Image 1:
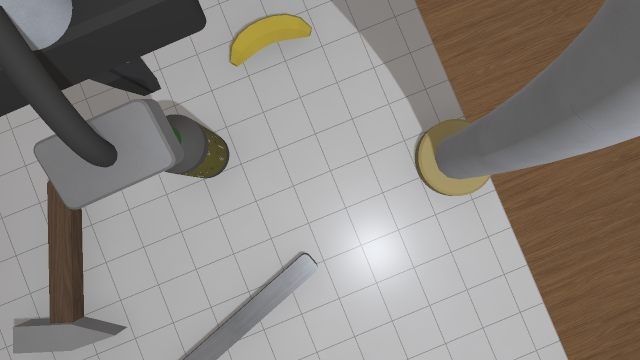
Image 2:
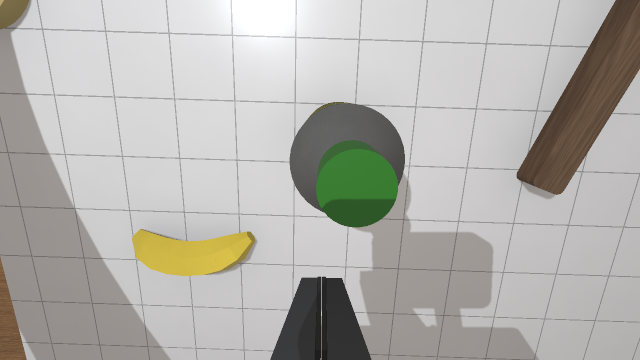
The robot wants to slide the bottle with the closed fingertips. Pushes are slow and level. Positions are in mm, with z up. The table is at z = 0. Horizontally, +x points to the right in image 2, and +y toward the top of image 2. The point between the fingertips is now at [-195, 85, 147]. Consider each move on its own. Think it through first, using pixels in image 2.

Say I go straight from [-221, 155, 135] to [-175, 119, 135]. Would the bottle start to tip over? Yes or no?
Center of mass: [341, 149]
Path: [254, 99] to [372, 194]
The push is 135 mm up, and the edge of the base is 28 mm past the center of mass.
Tipping takes table friction over about 0.2, and most tables have more.
Answer: Yes

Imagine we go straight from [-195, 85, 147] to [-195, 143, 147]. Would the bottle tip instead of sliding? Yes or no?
Center of mass: [341, 149]
Path: [321, 287] to [323, 136]
The push is 147 mm up, and the edge of the base is 28 mm past the center of mass.
Tipping takes table friction over about 0.2, and most tables have more.
Answer: Yes
